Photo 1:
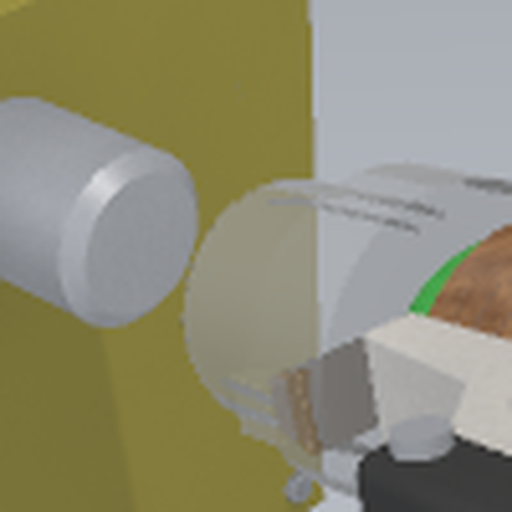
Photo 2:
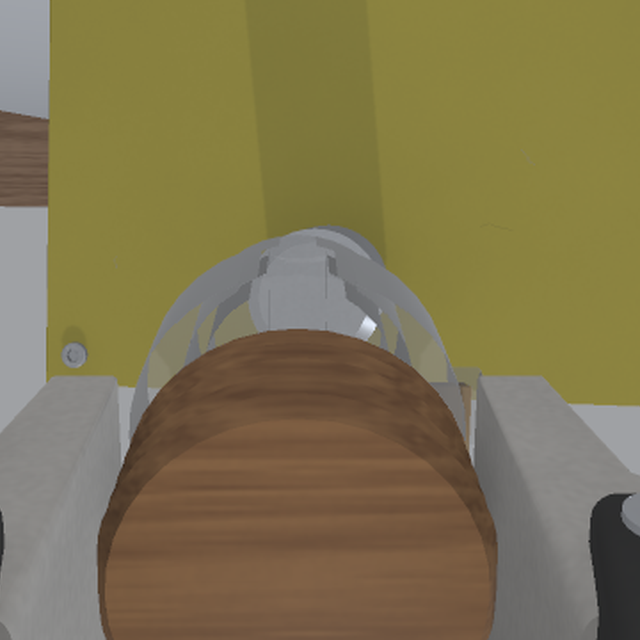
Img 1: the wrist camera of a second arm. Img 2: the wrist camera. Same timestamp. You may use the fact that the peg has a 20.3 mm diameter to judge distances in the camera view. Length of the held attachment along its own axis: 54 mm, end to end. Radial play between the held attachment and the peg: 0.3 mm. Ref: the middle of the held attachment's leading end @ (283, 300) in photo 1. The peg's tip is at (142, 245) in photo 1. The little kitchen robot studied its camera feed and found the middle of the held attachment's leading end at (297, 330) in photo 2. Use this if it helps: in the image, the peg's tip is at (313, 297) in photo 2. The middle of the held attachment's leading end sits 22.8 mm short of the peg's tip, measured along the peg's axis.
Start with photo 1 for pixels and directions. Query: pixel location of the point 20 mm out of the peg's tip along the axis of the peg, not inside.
(269, 304)
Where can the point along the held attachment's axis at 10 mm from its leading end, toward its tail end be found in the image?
(341, 317)
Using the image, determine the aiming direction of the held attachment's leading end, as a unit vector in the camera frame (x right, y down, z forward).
[-0.48, -0.28, 0.83]
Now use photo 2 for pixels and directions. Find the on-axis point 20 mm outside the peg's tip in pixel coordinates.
(295, 313)
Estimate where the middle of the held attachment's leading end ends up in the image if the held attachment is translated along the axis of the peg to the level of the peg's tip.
(317, 310)
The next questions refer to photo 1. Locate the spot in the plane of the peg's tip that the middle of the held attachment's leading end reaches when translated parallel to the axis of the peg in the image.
(136, 232)
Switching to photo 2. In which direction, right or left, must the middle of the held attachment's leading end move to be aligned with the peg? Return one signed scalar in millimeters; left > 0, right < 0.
+0.7
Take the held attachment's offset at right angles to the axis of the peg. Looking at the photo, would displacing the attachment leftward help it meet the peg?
Yes
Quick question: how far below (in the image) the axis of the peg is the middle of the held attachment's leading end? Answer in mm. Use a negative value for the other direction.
+1.8
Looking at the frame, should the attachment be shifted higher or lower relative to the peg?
Higher
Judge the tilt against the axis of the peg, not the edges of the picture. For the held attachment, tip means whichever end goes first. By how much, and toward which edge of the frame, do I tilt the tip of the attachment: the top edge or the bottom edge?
13° toward the bottom edge
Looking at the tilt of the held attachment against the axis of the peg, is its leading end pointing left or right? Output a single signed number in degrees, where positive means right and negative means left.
-7
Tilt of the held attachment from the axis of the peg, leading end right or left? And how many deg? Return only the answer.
7 degrees left
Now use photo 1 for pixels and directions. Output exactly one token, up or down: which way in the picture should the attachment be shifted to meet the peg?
down
